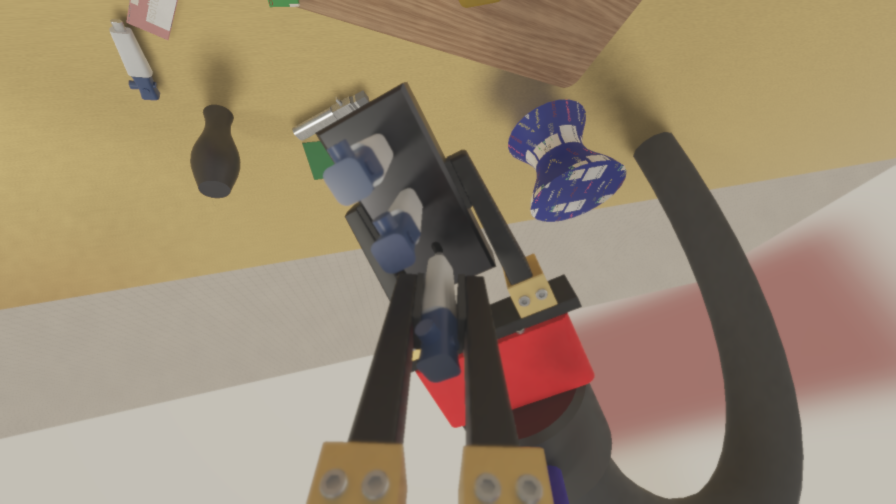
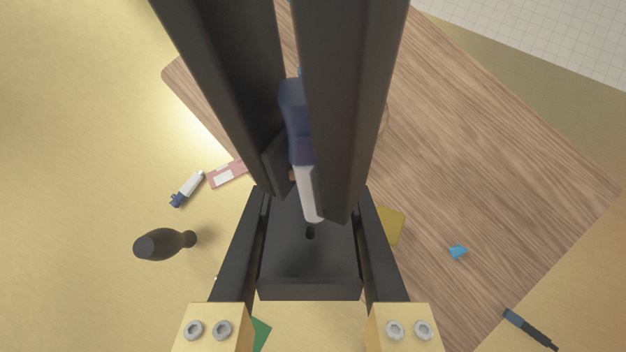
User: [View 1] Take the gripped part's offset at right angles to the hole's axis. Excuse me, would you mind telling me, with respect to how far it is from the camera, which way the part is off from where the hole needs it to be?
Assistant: Too near the camera

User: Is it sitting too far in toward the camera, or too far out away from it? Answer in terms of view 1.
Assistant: Too far in toward the camera

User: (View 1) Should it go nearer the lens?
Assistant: No

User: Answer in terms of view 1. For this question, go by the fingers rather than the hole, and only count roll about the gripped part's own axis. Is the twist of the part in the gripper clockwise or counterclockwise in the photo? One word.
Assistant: counterclockwise

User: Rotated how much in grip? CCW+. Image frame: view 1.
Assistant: +30°

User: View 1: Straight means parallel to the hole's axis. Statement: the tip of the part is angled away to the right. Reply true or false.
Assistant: false

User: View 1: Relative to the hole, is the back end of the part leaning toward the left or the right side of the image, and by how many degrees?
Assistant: Toward the right side, 2 degrees

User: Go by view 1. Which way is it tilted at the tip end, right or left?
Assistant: left

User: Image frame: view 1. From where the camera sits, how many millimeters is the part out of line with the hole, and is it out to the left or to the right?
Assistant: 1.8 mm, to the right

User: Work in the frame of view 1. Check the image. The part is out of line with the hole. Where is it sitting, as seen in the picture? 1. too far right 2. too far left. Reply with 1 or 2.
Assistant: 1

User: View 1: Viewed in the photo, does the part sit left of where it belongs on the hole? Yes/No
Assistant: No

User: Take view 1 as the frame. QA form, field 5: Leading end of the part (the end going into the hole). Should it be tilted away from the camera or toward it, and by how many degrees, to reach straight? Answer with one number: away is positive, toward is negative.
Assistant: 9°

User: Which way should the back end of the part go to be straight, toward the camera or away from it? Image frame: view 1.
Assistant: Toward the camera, by 9°.

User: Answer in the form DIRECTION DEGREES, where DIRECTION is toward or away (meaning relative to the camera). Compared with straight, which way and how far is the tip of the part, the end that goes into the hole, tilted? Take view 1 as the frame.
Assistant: toward 9
